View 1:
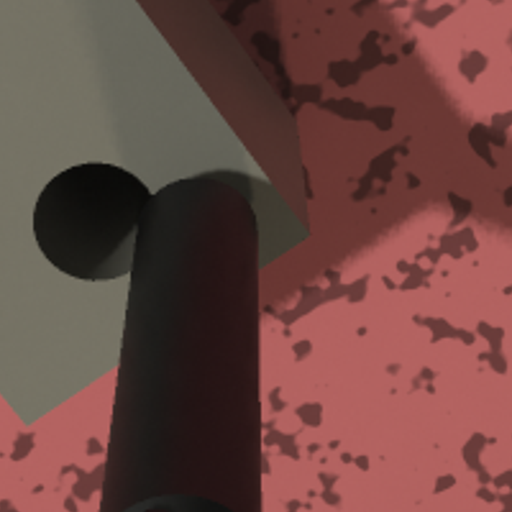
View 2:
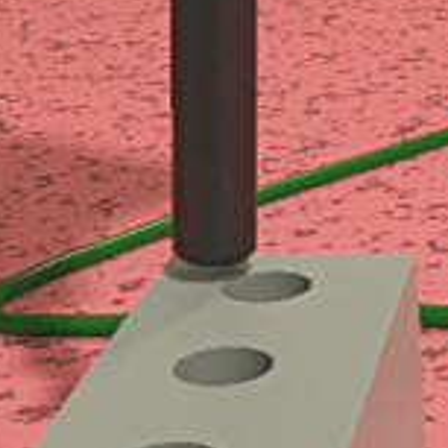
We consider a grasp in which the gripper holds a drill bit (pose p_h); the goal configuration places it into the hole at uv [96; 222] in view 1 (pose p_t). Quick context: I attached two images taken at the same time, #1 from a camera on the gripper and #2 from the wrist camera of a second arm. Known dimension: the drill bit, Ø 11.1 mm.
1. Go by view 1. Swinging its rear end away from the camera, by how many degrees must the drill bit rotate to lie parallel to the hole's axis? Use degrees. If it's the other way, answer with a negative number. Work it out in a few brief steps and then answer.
If it were straight, the drill bit would be seen about 20° from end-on
It's seen about 25° from end-on
Its rear end leans 25 - 20 = 5° away from the camera, so its leading end points toward the camera
Answer: -5
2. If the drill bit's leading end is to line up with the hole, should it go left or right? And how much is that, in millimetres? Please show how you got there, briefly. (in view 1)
Leading end at x=197, y=227, hole at x=96, y=222
Gap along the axis ≈ 2.1 mm
Pushed straight in, it lands at x=198, y=220
Its miss has a component of 100.9 px right
Scale that way ≈ 10.77 px/mm
Offset = 100.9 / 10.77 = 9.4 mm
Answer: Left, 9.4 mm
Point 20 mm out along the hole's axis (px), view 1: x=77, y=304
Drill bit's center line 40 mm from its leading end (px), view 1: x=183, y=468
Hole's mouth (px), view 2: x=266, y=286
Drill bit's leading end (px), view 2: x=214, y=257
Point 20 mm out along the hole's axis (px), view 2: x=255, y=134
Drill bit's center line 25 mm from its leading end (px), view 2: x=213, y=67
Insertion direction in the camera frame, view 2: [0.07, 0.96, 0.26]
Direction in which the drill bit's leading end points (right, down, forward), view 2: [-0.01, 0.98, 0.19]
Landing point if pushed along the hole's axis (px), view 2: x=215, y=272
